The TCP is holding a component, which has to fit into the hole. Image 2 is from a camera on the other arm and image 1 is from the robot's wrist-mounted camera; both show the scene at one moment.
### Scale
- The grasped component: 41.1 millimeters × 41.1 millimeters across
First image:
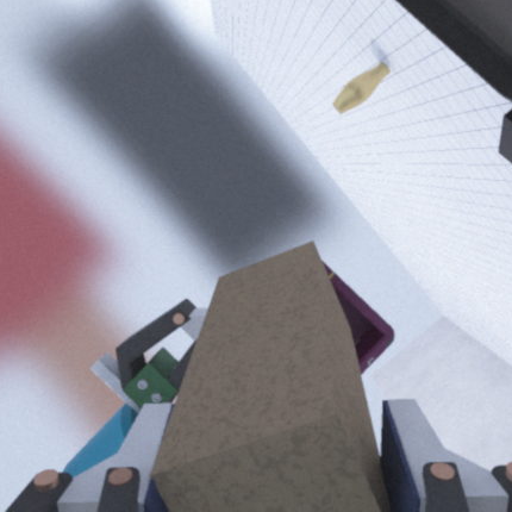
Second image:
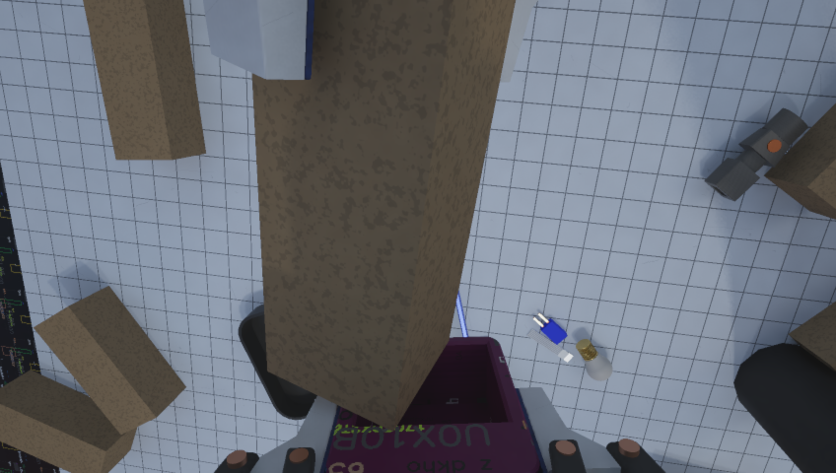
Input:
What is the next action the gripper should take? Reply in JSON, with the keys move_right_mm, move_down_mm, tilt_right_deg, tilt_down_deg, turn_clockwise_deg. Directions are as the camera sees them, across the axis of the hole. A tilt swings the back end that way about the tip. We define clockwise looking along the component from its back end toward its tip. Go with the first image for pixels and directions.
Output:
{"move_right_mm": 13.0, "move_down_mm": 15.4, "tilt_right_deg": 2, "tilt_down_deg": -15, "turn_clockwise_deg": -24}

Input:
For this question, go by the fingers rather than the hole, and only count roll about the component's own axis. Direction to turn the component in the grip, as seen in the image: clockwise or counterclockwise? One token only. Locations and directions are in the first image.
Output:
clockwise

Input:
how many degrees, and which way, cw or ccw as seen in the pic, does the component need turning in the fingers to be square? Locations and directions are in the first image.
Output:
22° cw
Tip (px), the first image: [285, 303]
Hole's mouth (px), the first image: [315, 336]
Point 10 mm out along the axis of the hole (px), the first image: [317, 342]
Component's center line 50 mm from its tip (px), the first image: [283, 367]
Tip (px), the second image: [364, 354]
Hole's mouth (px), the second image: [429, 377]
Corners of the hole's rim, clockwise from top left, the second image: [370, 345], [486, 341], [508, 419], [354, 424]
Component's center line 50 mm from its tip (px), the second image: [377, 210]
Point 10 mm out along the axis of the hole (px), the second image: [428, 348]
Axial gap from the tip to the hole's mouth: 7.3 mm
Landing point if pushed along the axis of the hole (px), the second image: [366, 375]
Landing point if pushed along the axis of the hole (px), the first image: [284, 300]
